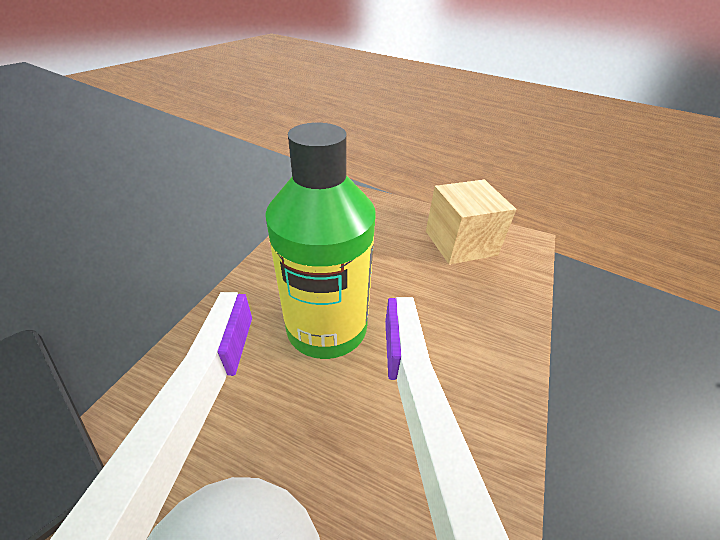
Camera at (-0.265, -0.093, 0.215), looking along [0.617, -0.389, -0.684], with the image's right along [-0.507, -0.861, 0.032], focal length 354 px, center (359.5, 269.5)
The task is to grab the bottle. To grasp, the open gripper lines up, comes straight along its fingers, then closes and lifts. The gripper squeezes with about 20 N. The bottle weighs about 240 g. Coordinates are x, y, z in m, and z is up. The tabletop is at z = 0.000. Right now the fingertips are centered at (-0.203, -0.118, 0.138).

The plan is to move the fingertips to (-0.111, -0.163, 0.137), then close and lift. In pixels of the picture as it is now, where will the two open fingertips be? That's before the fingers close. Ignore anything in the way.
(279, 149) and (358, 152)

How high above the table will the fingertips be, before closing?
0.137 m

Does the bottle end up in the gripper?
Yes.

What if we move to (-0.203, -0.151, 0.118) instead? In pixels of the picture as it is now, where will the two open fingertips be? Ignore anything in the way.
(349, 308) and (457, 311)

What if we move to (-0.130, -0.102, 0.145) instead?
(144, 180) and (247, 183)

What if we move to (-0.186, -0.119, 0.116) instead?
(245, 312) and (355, 315)

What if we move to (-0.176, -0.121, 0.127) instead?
(237, 272) and (347, 275)

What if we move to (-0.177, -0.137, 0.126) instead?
(282, 259) and (386, 263)

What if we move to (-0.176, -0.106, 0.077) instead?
(226, 367) and (316, 369)

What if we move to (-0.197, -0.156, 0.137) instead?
(353, 253) and (467, 256)

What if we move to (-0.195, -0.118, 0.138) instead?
(241, 288) and (371, 291)
